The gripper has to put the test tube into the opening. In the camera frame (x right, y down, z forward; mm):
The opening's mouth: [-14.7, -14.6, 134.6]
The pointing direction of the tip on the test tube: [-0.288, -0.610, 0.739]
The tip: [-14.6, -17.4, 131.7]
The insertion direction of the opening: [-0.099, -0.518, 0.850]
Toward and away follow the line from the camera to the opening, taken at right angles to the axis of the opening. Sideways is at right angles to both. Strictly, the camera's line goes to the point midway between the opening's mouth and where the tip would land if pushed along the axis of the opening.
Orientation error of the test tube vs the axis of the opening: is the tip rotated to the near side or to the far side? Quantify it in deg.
7° to the near side
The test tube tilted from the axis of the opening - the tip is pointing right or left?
Left
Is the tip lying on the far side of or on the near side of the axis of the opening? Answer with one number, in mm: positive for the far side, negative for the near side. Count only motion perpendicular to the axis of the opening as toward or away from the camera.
-4
